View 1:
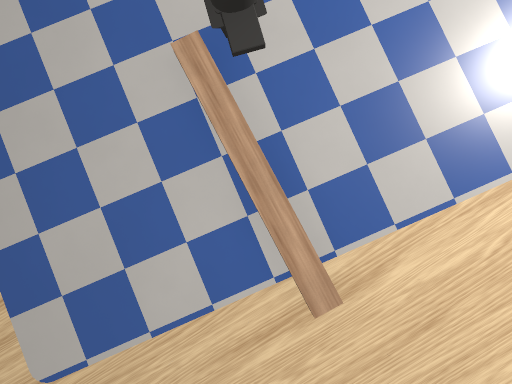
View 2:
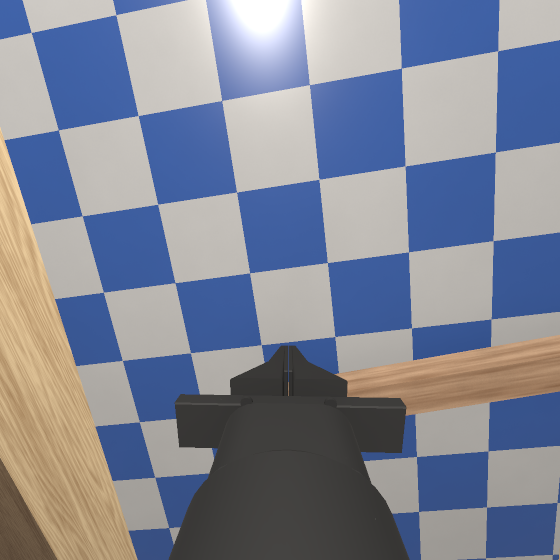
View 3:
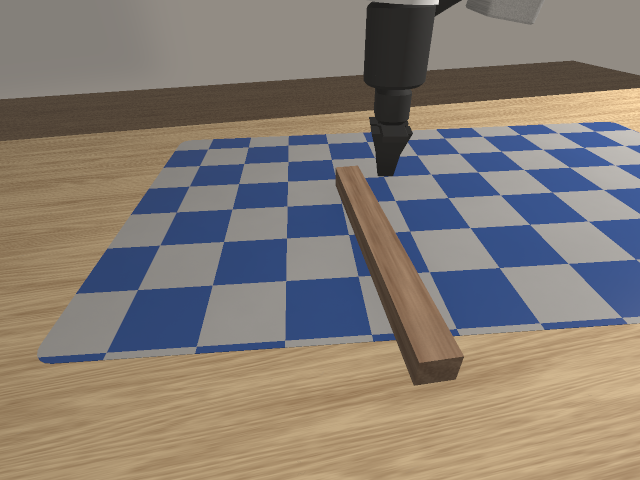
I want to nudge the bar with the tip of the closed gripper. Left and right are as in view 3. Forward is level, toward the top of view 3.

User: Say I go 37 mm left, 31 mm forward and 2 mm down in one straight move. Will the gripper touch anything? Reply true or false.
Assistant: false
